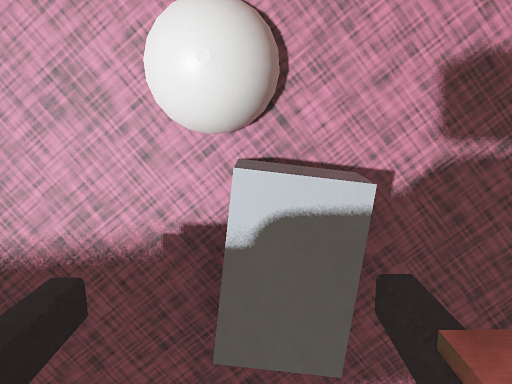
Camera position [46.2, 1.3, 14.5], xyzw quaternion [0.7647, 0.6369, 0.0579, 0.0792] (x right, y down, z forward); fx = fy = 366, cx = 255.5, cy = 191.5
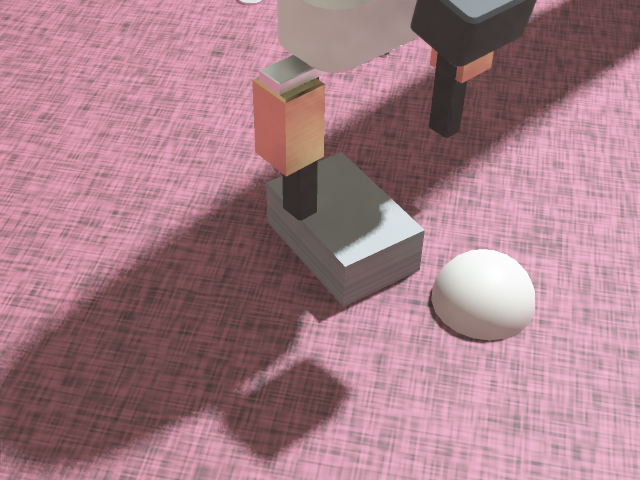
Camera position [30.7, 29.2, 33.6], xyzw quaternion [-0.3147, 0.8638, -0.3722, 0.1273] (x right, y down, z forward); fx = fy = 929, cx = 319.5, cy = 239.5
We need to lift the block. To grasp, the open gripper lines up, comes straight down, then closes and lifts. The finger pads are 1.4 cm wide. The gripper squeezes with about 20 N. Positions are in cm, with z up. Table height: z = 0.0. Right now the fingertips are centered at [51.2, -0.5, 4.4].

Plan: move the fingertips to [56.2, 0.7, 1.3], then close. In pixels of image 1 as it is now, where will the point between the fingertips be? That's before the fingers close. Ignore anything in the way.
[289, 366]

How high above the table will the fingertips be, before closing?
1.3 cm

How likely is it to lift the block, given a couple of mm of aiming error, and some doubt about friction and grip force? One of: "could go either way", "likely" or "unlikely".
unlikely

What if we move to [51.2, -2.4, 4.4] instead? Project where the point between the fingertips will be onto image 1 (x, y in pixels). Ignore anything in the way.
[168, 307]

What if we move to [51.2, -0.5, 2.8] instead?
[233, 274]
